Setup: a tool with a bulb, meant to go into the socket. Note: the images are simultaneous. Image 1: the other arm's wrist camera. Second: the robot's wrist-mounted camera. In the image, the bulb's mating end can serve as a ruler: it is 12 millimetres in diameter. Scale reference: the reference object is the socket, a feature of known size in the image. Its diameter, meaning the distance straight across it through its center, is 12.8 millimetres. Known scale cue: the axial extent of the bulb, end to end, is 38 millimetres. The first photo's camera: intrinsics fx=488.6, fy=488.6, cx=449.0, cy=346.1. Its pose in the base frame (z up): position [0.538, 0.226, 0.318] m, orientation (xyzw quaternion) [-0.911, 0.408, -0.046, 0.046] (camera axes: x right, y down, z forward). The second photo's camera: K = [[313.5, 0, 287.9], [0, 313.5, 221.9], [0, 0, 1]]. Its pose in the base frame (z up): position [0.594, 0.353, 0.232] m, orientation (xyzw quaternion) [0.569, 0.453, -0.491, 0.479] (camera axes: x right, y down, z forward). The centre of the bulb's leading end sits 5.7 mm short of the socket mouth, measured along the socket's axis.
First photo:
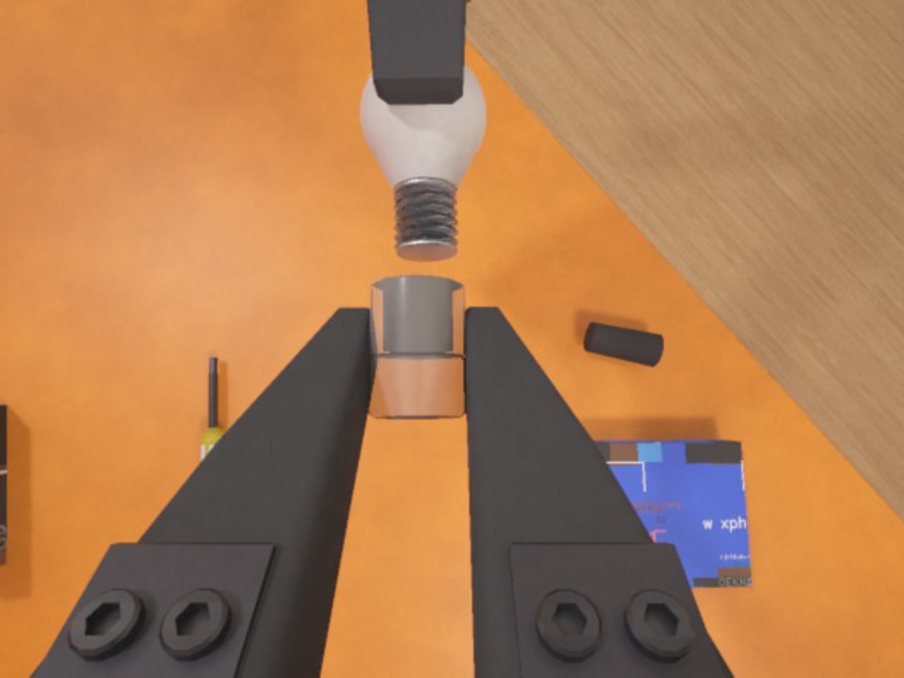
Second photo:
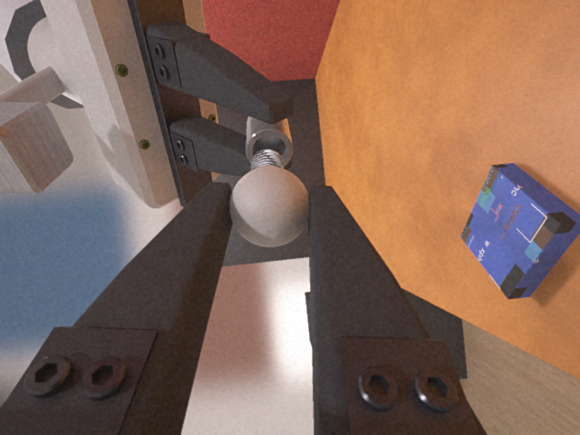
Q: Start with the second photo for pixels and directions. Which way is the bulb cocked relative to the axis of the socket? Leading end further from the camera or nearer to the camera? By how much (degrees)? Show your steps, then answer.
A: If it were straight, the bulb would be seen about 30° from end-on
It's seen about 29° from end-on
Its tail end leans 30 - 29 = 1° nearer to the camera, so its leading end points further from the camera
Final answer: further, 1°

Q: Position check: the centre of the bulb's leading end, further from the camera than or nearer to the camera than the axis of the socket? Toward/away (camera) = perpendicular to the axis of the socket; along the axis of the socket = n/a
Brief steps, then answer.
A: The second photo: leading end at [267, 163], socket at [269, 151]
The first photo: leading end at [426, 254], socket at [418, 285]
Let g be the gap along the axis, d the offset away from the second photo's camera, and s the offset to the right in the second photo
s ≈ -1.1 mm
In the second photo it looks 4.1 mm out along the axis: 0.47 g + 0.88 d + 0.01 s = 4.1
In the first photo it looks 5.8 mm out along the axis: 0.98 g + 0.01 d - 0.22 s = 5.8
Solving: g = 5.7 mm, d = 1.7 mm
Final answer: further

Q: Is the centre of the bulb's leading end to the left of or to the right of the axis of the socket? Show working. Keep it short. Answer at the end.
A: Leading end at [267, 163], socket at [269, 151]
Gap along the axis ≈ 5.7 mm
Pushed straight in, it lands at [266, 155]
Its miss has a component of 3.1 px to the left
Scale that way ≈ 2.7 px/mm
Offset = 3.1 / 2.7 = 1.1 mm
Final answer: left

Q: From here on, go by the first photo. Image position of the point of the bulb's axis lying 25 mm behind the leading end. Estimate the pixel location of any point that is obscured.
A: [423, 124]

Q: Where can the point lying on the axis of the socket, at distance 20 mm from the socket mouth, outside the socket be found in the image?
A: [418, 181]

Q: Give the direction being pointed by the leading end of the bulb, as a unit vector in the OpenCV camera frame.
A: [0.03, 1.00, -0.10]

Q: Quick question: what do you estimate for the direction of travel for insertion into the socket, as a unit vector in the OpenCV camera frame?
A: [0.00, 1.00, -0.10]

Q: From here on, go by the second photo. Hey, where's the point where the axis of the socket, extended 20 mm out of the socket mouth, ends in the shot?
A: [271, 181]

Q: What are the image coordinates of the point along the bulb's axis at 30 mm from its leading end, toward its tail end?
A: [270, 214]

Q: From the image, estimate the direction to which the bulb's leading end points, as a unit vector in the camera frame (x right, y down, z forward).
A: [-0.08, -0.63, 0.77]

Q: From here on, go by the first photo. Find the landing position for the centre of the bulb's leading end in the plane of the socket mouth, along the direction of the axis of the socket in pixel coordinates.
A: [426, 284]
